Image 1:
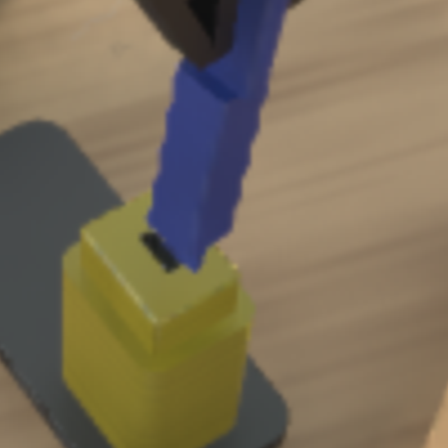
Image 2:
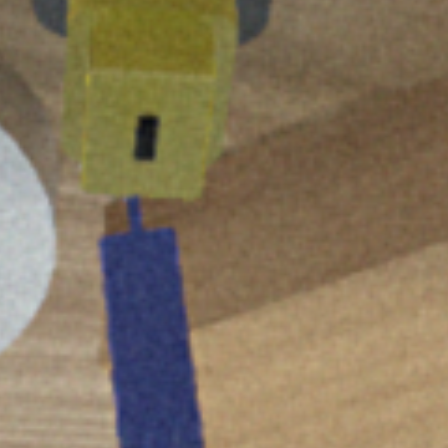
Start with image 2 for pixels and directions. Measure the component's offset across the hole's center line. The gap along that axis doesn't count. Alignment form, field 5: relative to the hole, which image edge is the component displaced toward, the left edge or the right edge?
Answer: Left edge
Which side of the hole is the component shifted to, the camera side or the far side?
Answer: The far side, 4 mm.
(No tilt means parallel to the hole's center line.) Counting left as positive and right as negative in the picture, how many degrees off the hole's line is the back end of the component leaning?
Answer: -5.2°
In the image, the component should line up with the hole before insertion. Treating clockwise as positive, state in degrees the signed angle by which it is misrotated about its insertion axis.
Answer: -9.0°
